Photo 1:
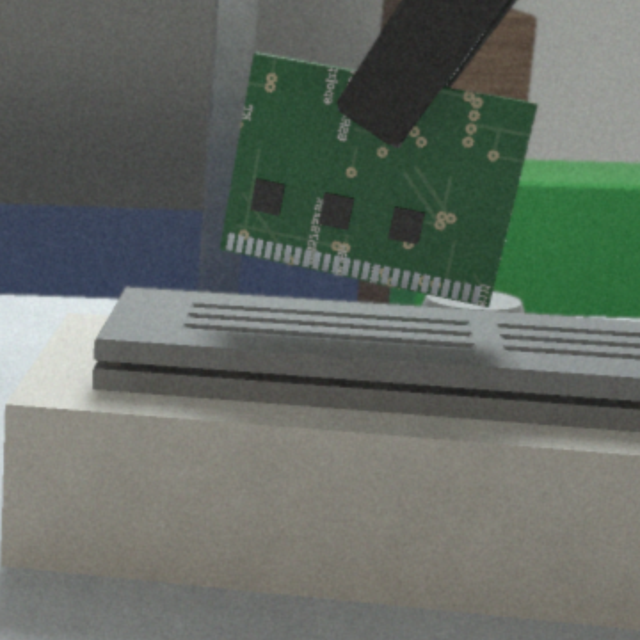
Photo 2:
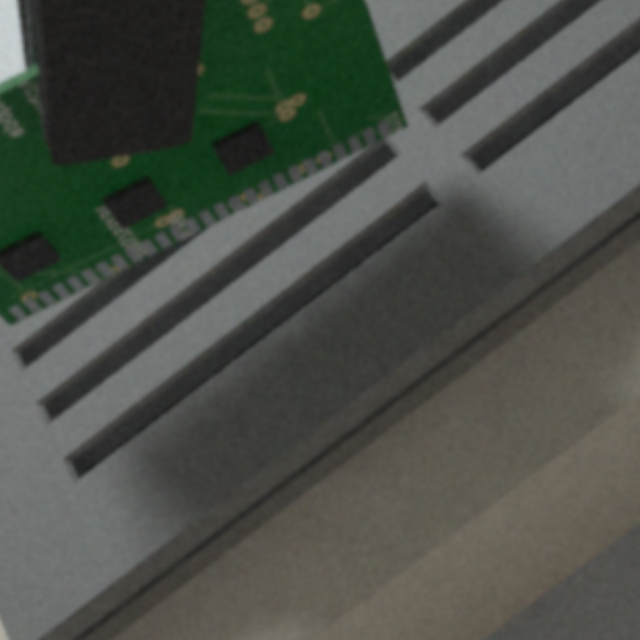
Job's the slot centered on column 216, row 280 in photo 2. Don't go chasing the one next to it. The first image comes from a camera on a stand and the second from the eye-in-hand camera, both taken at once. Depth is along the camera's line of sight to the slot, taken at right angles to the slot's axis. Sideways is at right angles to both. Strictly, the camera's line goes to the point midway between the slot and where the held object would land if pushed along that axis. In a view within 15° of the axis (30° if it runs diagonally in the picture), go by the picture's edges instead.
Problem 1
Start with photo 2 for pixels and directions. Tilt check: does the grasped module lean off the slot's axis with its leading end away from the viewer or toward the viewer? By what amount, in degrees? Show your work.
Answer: Leading end at [205, 222]
10 mm back along its center line: [181, 185]
If it were straight, that would be at [169, 185]
The difference has a component of 8.0 px toward the viewer
At about 6.56 px/mm, that's 8.0 / 6.56 = 1.2 mm
Its back end leans asin(1.2 / 10) = 7° that way, so its leading end points away from the viewer
Final answer: Away, 7 deg
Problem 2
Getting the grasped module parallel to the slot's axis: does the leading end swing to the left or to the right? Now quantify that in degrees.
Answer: Right, 5 deg
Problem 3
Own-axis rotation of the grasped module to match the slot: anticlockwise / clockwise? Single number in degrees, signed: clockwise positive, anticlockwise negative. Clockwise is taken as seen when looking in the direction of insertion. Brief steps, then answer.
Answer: Across its leading end, its midline runs from [14, 318] to [400, 125]
Matched to the slot, that would run from [25, 344] to [383, 102]
So it's rolled about 9° clockwise
Final answer: -9
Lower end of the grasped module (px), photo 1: [351, 277]
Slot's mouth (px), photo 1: [327, 324]
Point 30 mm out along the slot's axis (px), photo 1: [339, 178]
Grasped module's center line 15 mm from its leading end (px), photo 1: [366, 206]
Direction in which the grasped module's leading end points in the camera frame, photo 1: [-0.10, 0.91, 0.41]
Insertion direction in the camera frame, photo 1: [-0.02, 0.96, 0.29]
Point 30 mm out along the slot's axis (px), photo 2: [105, 169]
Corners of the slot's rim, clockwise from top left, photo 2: [41, 403], [384, 139], [396, 153], [49, 420]
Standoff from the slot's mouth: 10.0 mm
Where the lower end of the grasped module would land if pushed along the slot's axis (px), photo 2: [238, 257]
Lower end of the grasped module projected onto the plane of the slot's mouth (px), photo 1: [347, 325]
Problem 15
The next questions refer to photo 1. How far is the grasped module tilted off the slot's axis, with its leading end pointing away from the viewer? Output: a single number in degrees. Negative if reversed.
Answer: 6
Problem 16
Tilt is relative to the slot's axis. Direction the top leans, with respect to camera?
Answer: Toward the camera.
